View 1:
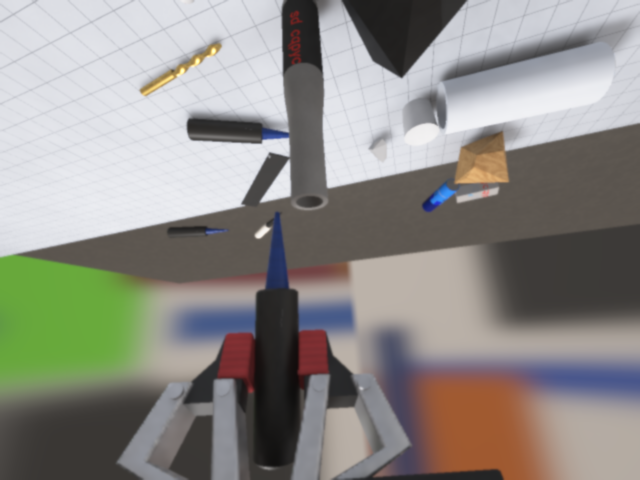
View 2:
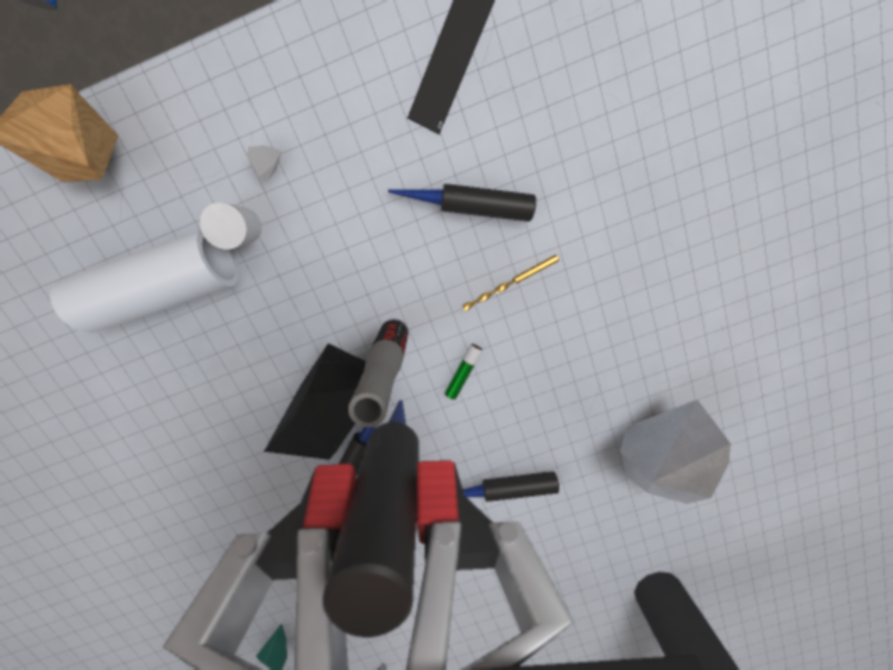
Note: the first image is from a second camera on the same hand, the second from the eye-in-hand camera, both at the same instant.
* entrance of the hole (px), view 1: [309, 202]
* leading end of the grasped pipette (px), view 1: [277, 212]
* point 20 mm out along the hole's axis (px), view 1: [311, 245]
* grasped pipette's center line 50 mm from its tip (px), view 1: [277, 328]
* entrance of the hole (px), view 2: [367, 410]
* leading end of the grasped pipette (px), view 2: [400, 402]
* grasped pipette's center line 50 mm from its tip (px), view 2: [389, 470]
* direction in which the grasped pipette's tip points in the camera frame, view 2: [-0.05, -0.24, 0.97]
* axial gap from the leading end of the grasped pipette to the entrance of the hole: 2.2 mm
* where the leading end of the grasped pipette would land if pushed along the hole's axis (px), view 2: [401, 399]
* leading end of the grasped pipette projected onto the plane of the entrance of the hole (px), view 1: [277, 208]
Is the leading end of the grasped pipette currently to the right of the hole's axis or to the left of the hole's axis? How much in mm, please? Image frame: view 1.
left, 14.5 mm
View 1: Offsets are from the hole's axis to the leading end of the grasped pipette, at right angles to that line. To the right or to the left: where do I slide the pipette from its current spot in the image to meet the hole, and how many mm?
To the right, 14.5 mm
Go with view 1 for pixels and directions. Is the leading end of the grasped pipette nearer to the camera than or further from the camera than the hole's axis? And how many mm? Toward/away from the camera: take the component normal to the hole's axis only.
further, 5.4 mm
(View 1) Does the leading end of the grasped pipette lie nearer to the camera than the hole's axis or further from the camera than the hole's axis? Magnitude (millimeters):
further, 5.4 mm
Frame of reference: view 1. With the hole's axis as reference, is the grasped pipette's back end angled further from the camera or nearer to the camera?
further
